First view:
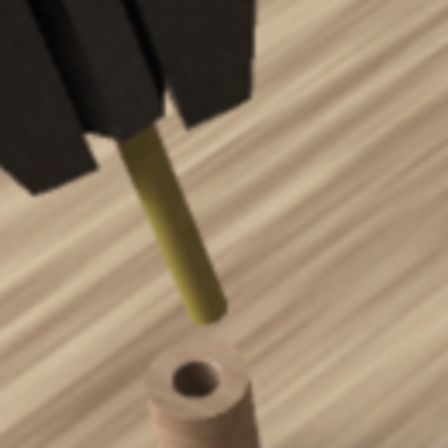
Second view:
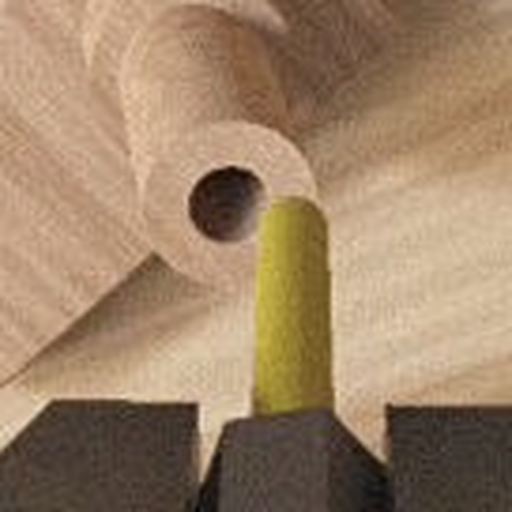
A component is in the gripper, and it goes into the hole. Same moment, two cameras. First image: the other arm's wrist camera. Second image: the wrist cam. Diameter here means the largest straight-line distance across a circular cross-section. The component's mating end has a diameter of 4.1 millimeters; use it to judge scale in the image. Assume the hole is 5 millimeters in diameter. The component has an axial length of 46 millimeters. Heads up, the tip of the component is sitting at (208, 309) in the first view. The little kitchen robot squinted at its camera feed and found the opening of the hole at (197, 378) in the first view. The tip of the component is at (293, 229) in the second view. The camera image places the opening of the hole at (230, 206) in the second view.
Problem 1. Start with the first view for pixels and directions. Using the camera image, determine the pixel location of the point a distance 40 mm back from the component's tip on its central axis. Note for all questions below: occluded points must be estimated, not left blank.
(82, 6)
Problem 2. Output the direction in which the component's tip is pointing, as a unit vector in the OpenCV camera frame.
[0.22, 0.55, 0.80]
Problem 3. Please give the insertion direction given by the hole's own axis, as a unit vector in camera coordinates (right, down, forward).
[0.08, 0.59, 0.81]
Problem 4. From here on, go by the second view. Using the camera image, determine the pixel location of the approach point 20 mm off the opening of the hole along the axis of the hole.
(274, 366)
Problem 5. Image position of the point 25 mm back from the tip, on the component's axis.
(292, 449)
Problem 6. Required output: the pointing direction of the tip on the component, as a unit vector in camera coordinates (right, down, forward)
[-0.04, -0.58, 0.81]
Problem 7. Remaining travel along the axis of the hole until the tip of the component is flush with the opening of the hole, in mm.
7.4 mm
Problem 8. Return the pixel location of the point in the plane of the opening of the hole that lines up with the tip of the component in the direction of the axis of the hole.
(276, 177)
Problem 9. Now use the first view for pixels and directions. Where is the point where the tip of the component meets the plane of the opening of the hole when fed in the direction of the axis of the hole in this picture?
(217, 358)
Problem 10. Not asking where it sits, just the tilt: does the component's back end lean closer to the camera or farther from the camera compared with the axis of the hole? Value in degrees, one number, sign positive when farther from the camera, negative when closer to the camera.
0
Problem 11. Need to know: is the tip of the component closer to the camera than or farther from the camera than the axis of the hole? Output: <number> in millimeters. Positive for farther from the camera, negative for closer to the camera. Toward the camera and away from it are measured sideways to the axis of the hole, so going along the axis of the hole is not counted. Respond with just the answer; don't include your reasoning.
2.3
